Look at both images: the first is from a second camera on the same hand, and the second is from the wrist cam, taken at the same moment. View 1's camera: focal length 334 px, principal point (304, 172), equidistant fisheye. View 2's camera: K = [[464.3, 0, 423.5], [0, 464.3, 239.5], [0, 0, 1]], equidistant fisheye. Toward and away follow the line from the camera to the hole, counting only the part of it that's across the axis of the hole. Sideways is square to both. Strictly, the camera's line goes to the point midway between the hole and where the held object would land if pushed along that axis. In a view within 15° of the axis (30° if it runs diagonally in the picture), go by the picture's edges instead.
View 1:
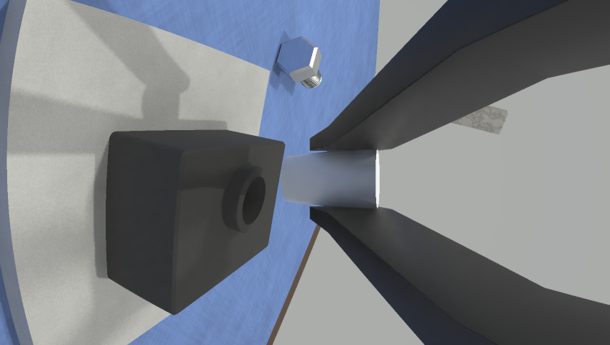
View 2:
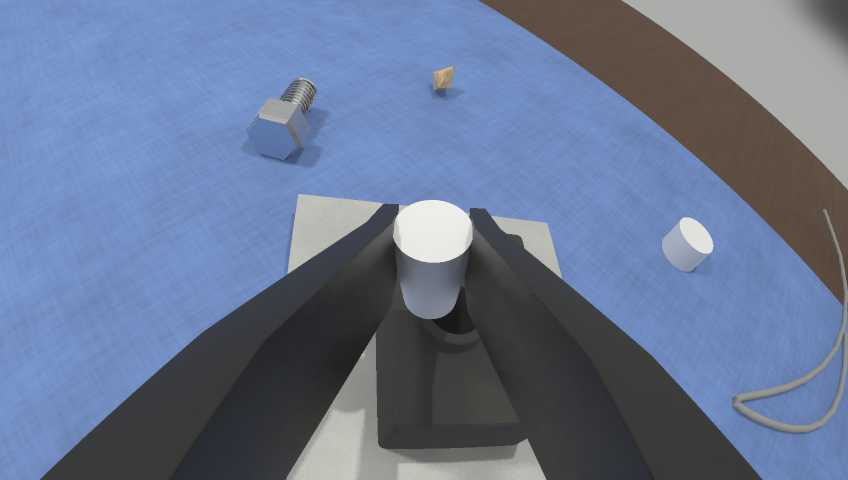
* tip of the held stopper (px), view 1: (288, 178)
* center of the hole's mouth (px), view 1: (254, 200)
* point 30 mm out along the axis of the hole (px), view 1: (324, 220)
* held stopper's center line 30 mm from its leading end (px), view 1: (369, 178)
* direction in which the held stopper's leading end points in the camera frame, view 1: [-0.96, 0.01, 0.28]
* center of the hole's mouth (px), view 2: (455, 308)
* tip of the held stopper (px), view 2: (430, 296)
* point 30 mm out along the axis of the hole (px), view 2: (484, 261)
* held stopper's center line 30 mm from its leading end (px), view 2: (432, 236)
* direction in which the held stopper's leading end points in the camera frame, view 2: [-0.01, 0.62, 0.78]
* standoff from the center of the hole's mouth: 14.1 mm
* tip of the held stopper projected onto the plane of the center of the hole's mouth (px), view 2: (419, 316)
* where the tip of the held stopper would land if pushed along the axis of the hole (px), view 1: (255, 170)
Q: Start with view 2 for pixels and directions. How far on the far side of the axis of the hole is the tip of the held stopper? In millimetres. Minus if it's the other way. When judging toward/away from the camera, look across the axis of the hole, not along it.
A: -10.1
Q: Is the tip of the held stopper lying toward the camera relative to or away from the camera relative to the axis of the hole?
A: toward
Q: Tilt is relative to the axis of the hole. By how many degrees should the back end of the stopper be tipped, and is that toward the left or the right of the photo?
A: 12°, toward the right.
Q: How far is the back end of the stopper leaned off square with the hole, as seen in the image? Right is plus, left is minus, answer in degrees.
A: -12°
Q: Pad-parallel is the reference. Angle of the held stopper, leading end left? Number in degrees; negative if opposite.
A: 0
